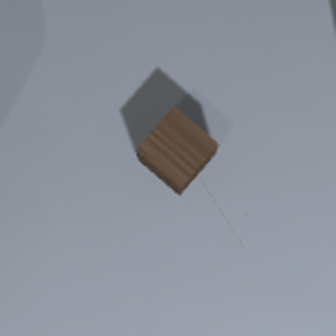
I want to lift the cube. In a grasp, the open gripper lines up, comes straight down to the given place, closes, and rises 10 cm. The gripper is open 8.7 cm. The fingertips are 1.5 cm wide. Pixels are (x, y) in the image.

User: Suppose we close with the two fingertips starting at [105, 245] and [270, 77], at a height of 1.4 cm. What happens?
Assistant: It's held firmly, and lifts cleanly.
